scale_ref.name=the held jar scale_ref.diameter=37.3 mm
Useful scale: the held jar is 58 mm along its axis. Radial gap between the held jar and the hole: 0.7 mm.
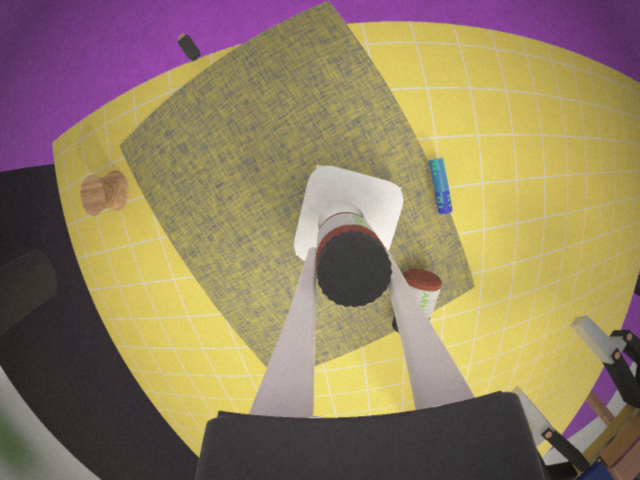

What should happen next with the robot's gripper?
It's lined up and straight, so guide it straight in.
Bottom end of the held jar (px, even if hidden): [345, 238]
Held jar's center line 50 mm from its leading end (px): [353, 267]
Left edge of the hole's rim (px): [318, 224]
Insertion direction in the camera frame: [0.01, -0.29, 0.96]
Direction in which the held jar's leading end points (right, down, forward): [0.01, -0.28, 0.96]
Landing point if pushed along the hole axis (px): [341, 224]
